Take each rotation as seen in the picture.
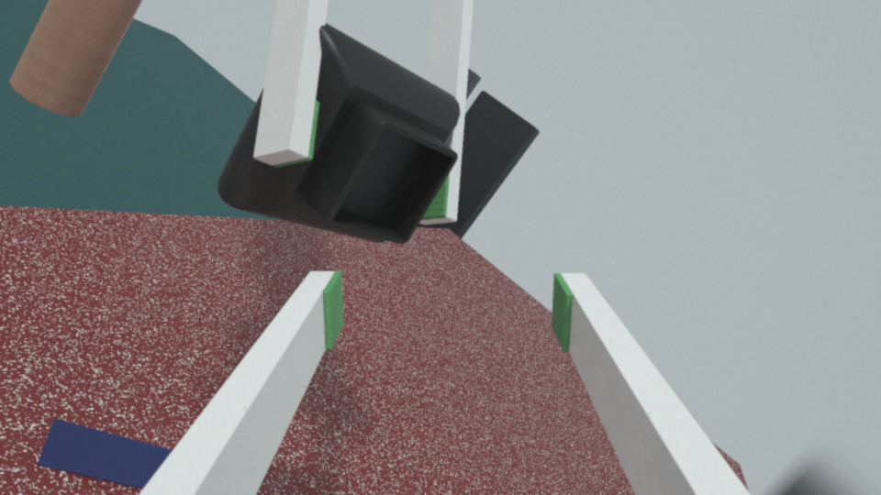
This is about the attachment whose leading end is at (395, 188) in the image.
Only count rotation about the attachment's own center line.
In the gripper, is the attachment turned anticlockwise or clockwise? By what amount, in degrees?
4 degrees anticlockwise
